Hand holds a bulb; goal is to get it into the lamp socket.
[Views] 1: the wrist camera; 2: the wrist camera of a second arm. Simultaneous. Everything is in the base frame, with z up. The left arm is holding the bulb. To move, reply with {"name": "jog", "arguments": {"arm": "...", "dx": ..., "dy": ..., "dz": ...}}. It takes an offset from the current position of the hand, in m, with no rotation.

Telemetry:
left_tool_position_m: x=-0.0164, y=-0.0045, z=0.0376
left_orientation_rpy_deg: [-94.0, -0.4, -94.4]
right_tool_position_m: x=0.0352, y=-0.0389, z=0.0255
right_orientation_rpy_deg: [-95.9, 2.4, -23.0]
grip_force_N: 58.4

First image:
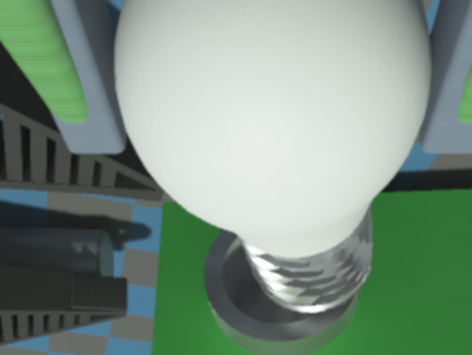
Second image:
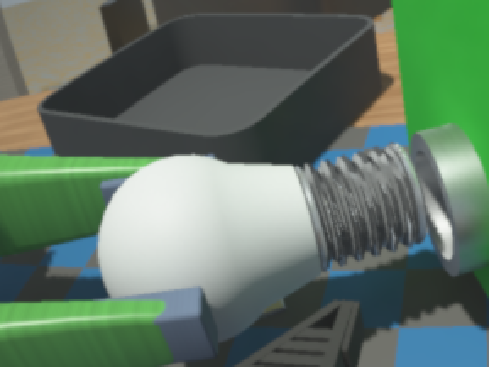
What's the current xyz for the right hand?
x=0.0352, y=-0.0389, z=0.0255

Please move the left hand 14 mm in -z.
{"name": "jog", "arguments": {"arm": "left", "dx": 0.0000, "dy": 0.0000, "dz": -0.0140}}
